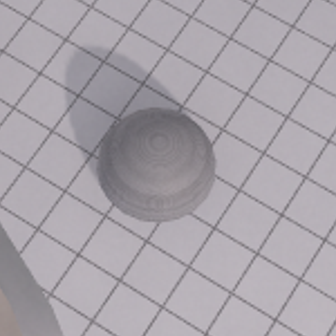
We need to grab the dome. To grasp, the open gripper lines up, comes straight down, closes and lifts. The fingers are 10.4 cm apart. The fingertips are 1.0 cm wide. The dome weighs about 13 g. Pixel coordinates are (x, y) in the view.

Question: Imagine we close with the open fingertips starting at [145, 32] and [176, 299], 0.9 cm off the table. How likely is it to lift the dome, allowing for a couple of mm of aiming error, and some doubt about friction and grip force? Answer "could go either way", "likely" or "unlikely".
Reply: could go either way
